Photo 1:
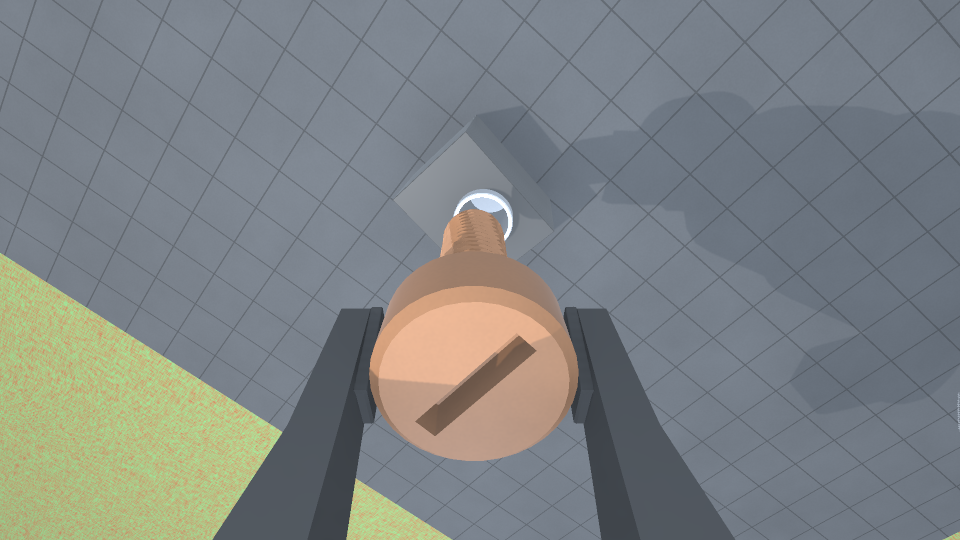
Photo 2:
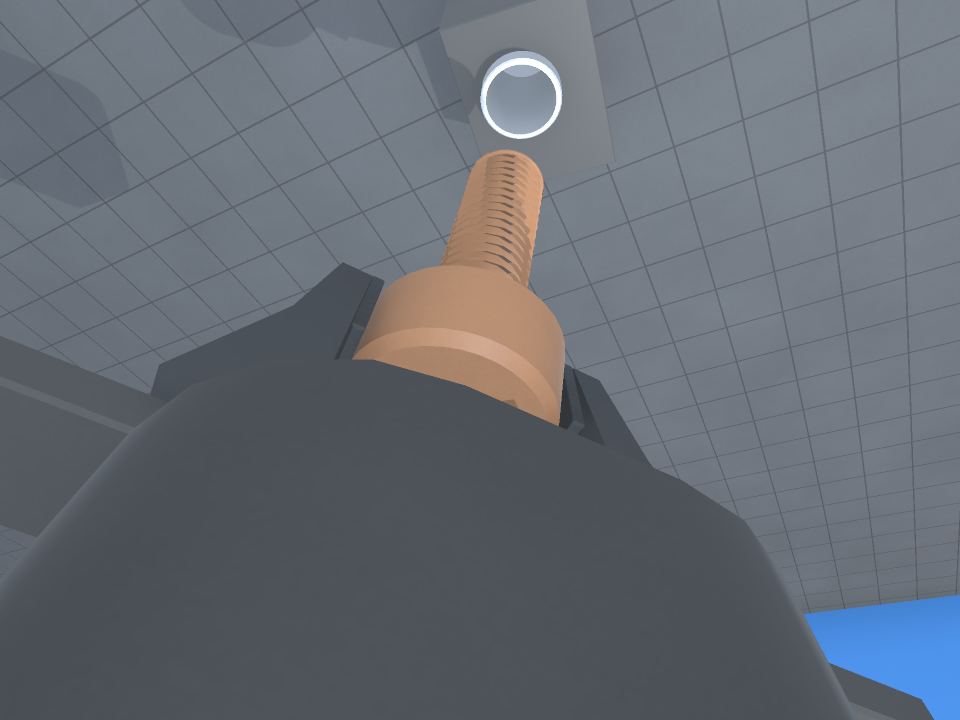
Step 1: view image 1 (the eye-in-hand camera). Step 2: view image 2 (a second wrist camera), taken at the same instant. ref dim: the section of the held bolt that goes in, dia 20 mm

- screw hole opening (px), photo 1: (482, 222)
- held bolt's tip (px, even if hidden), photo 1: (473, 236)
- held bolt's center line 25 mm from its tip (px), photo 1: (473, 265)
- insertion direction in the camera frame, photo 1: [0.10, -0.42, 0.90]
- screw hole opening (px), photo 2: (521, 100)
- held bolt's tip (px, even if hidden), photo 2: (507, 183)
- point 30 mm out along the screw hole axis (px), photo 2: (520, 149)
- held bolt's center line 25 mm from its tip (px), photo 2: (493, 235)
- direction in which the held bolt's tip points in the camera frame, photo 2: [0.16, -0.69, 0.71]
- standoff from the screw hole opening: 36 mm
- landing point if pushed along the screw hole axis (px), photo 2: (510, 122)
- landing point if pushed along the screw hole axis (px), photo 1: (482, 204)

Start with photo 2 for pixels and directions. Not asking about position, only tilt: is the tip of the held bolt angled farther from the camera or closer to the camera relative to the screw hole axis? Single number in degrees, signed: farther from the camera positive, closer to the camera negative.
+1

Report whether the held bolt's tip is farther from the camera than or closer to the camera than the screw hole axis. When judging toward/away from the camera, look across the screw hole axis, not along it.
farther

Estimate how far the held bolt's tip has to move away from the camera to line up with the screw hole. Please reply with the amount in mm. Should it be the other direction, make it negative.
-7

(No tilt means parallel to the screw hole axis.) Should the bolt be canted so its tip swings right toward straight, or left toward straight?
Left

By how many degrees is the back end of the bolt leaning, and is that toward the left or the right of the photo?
6°, toward the left.

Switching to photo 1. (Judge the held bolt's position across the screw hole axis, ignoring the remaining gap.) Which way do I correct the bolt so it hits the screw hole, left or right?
right

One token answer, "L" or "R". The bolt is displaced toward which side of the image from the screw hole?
L
